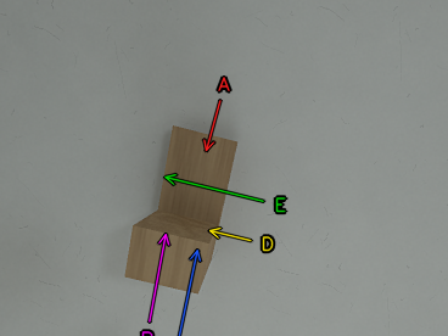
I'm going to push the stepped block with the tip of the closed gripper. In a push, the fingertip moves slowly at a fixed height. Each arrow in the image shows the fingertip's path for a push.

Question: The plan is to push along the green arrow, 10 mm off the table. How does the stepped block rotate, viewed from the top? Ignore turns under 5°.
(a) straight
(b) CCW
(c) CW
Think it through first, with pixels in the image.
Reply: The push goes from [263, 201] to [165, 177].
In the image, it goes mostly left.
The center of mass is at [184, 223]. Projected to the push's height, it's at [189, 218].
The push's line passes above the center of mass.
Pushing left, above the center of mass, turns it counterclockwise.
Answer: b
